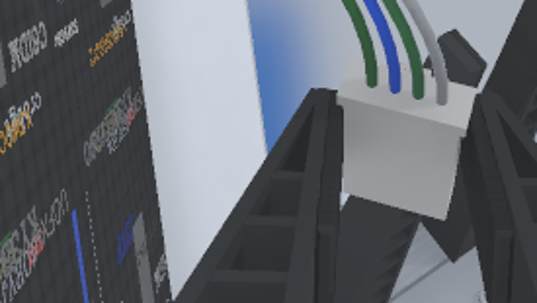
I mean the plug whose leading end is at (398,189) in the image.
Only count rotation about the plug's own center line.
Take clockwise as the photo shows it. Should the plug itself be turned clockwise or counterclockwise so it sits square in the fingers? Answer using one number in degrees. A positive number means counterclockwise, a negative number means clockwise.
+15

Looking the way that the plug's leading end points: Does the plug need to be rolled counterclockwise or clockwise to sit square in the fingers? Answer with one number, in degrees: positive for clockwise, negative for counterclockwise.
-15
